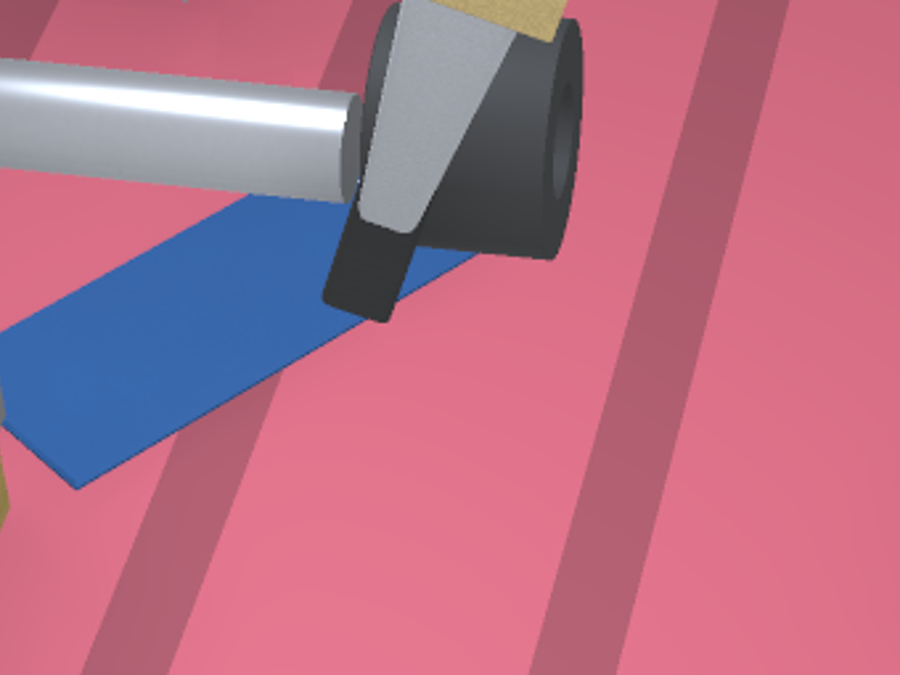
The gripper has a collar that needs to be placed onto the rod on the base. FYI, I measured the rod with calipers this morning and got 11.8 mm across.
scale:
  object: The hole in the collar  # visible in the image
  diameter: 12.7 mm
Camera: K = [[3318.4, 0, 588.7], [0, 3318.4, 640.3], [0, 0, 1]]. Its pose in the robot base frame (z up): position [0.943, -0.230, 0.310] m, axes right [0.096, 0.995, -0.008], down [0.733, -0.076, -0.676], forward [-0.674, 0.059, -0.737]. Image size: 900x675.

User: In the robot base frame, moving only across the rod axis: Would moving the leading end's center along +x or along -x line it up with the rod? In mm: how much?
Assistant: 5 mm +x
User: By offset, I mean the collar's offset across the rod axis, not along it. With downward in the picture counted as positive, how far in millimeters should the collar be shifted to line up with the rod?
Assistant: +3 mm
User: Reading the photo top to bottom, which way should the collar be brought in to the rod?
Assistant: Toward the bottom
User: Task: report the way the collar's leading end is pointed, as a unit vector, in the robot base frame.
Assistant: [-0.26, -0.97, 0.00]
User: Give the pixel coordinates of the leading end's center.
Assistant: [385, 122]
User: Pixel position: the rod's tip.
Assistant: [352, 148]
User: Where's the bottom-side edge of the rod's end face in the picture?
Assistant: [347, 203]
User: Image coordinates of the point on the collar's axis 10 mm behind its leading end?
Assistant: [475, 131]
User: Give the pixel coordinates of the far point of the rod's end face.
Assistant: [363, 149]
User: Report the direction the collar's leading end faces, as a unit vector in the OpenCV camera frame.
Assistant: [-0.99, -0.12, 0.12]
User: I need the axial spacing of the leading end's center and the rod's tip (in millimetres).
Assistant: 3
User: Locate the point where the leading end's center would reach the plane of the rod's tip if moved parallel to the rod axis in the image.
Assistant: [361, 120]
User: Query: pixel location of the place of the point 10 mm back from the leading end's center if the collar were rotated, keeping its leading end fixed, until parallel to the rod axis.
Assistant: [475, 131]
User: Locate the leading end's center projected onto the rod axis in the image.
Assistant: [375, 150]
